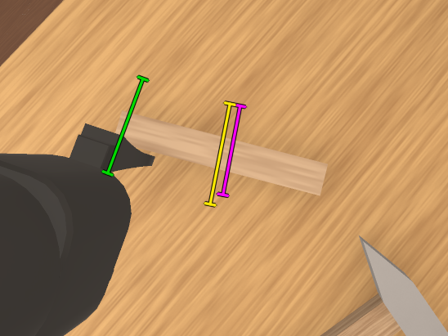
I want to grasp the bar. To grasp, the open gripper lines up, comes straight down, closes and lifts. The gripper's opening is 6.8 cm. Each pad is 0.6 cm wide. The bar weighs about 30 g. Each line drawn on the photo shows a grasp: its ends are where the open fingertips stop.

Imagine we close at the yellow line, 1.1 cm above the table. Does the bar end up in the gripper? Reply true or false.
true
